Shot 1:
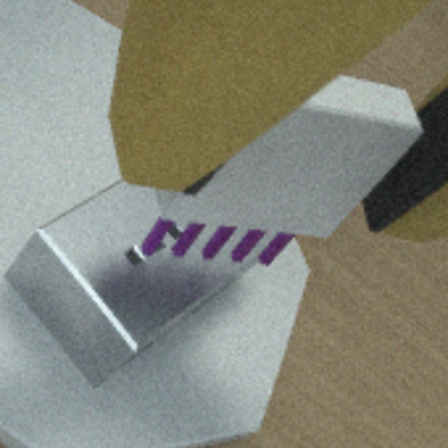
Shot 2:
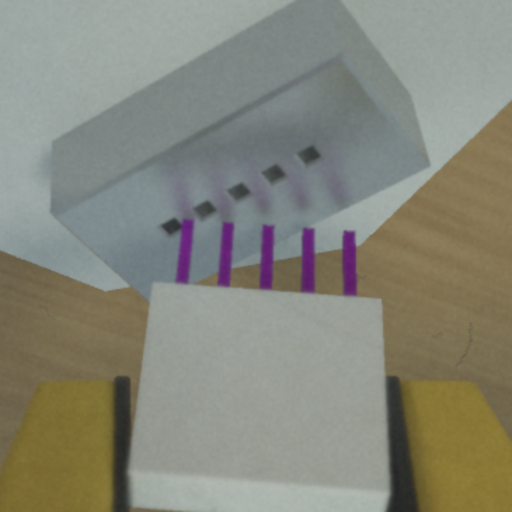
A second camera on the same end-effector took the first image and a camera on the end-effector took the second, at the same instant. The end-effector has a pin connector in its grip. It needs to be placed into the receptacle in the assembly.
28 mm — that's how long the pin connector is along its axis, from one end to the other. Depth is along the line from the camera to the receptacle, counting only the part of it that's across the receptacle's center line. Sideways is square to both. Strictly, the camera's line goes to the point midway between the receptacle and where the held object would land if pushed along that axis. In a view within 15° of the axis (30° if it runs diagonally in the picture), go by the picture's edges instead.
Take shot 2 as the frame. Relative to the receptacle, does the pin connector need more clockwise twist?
No.
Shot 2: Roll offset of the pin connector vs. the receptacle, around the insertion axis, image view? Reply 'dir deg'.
cw 36
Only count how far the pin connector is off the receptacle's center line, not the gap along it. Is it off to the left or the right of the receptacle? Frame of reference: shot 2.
right
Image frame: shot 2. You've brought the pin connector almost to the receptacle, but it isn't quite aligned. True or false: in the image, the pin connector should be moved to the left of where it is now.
True
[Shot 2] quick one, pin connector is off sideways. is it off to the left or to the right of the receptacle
to the right
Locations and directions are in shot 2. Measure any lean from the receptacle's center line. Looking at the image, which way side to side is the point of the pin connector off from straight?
Right
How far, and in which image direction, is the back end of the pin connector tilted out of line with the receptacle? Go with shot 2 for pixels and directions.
7° to the left
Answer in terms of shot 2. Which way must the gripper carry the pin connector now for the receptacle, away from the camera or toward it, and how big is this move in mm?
Toward the camera, 4 mm.
